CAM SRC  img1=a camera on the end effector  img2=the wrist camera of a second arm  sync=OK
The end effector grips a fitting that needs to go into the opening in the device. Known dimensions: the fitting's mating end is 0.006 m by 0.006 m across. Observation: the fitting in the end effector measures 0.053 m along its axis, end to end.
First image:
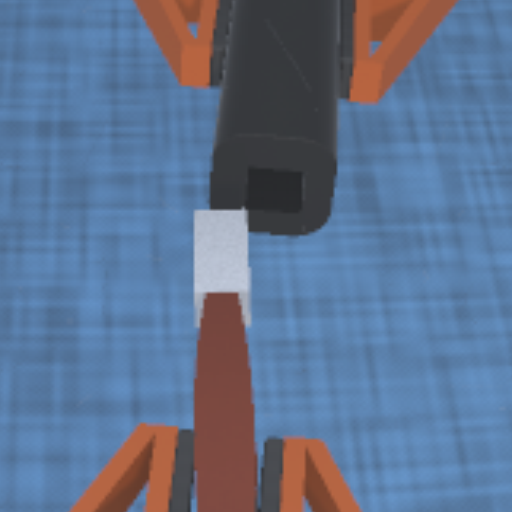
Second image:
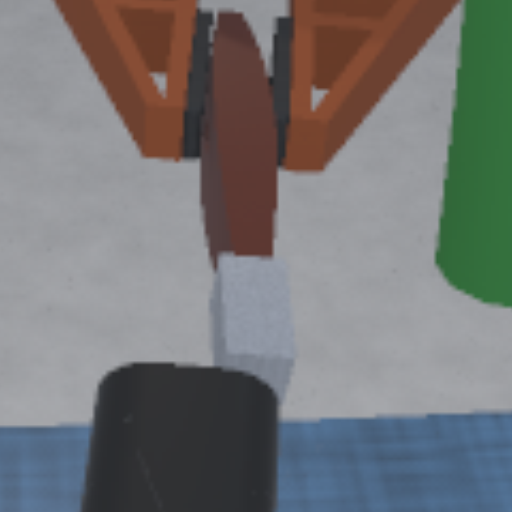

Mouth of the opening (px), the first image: (275, 190)
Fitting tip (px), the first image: (221, 226)
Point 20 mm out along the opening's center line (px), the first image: (265, 316)
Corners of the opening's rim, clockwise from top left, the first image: (248, 167), (306, 172), (301, 213), (244, 208)
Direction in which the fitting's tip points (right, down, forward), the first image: [-0.05, -0.63, 0.78]
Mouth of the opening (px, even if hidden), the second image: (180, 433)
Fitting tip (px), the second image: (255, 379)
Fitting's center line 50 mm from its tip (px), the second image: (228, 43)
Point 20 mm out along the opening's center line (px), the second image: (196, 265)
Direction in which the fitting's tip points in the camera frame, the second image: [0.06, 0.57, -0.82]
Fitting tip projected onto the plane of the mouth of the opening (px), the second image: (252, 440)
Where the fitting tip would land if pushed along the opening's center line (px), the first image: (225, 186)
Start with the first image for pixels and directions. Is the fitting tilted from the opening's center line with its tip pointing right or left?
Left
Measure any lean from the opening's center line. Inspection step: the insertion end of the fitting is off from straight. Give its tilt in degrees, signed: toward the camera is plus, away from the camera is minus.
2°
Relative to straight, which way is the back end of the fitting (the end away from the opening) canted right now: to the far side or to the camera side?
Far side
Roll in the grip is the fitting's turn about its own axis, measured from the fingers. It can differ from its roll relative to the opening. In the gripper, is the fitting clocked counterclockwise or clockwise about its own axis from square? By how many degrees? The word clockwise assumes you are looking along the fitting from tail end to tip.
Counterclockwise, 5 degrees
